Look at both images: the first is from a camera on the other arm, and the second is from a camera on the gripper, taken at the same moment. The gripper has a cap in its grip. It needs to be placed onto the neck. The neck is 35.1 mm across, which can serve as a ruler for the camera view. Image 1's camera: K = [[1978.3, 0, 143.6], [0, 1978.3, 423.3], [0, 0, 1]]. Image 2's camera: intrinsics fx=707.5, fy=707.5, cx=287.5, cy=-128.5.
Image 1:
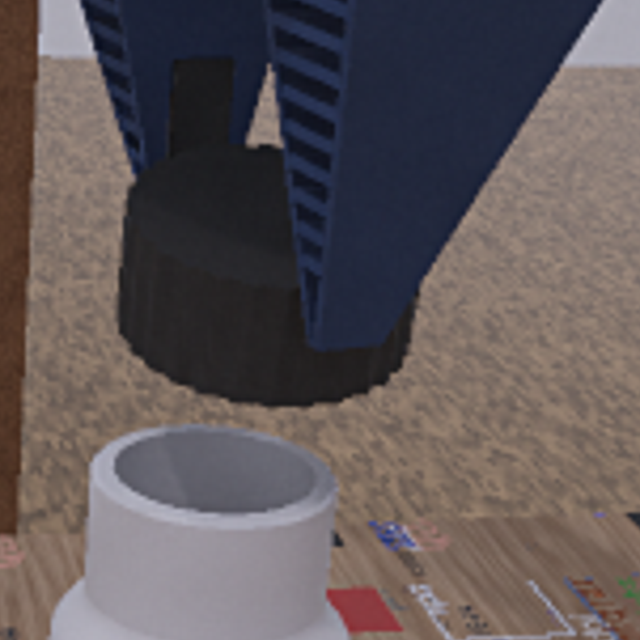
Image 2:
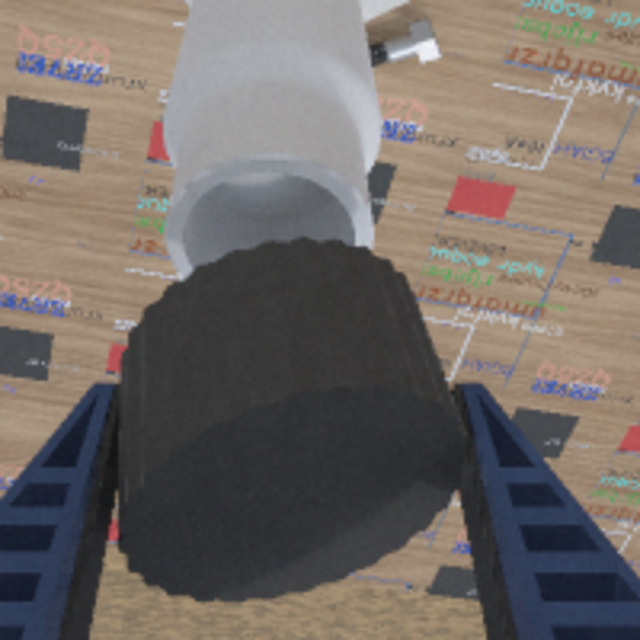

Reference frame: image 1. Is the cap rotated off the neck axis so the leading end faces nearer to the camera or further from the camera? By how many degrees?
further, 11 degrees
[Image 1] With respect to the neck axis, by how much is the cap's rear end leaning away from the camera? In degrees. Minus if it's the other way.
-11
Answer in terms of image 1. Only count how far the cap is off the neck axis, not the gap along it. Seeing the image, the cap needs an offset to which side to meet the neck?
The left
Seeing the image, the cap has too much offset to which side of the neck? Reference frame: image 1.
The right
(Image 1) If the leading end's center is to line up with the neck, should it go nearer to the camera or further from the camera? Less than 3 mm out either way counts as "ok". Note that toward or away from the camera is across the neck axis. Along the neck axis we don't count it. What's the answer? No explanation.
ok
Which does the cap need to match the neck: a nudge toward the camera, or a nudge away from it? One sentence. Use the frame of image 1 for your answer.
It needs a nudge toward the camera.
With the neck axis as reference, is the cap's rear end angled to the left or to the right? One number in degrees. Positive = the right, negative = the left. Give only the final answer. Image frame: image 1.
+2
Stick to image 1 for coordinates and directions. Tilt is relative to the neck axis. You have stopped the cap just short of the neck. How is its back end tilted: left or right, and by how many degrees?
Right, 2°
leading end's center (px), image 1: (262, 326)
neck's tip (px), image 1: (214, 470)
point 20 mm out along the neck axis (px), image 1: (225, 338)
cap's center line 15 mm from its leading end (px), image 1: (275, 230)
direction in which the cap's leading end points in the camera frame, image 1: [-0.08, 0.82, 0.56]
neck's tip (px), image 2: (269, 240)
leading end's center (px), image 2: (274, 345)
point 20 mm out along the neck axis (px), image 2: (265, 359)
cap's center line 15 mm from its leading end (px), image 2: (296, 474)
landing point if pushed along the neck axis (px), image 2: (276, 218)
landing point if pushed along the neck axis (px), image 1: (249, 470)
